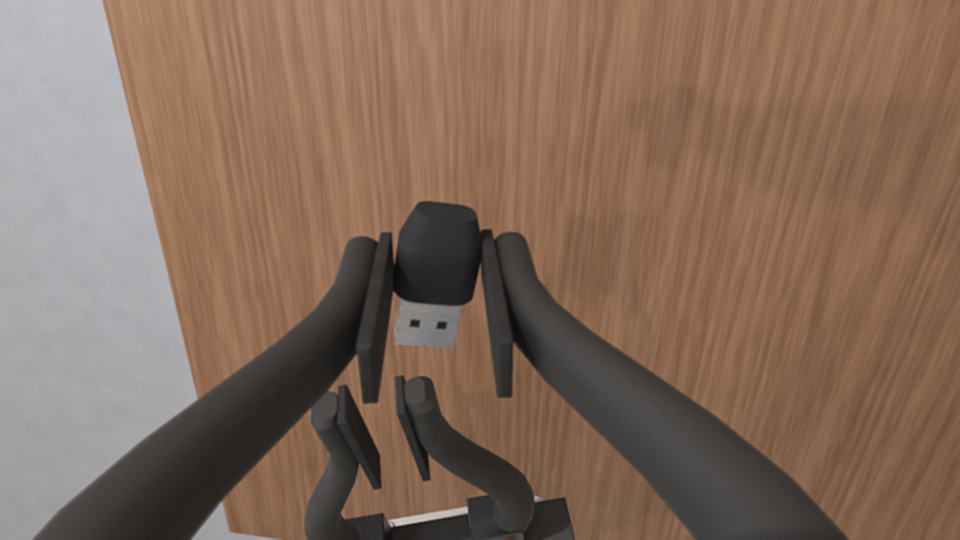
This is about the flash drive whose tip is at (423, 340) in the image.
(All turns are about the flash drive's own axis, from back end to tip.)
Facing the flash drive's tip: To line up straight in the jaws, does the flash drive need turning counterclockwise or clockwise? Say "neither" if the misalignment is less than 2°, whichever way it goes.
counterclockwise
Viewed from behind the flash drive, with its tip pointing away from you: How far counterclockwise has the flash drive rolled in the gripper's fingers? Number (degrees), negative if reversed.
5
